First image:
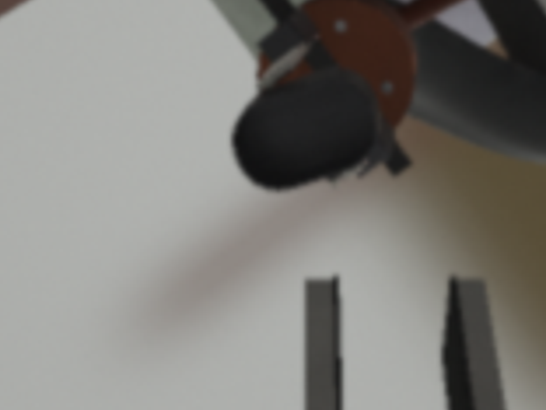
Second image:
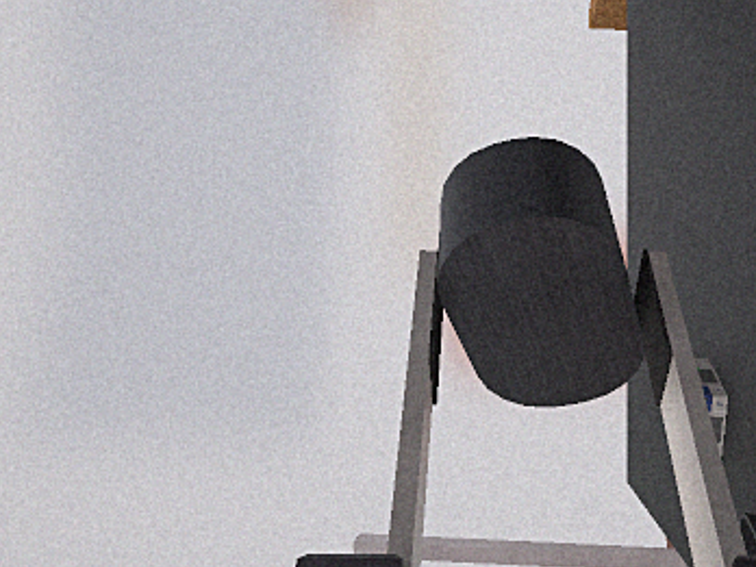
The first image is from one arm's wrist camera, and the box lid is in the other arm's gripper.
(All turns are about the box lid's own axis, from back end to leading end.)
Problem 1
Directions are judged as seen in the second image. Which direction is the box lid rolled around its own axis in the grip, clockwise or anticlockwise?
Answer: anticlockwise

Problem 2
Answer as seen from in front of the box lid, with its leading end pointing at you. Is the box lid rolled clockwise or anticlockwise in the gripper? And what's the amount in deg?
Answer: clockwise, 17°
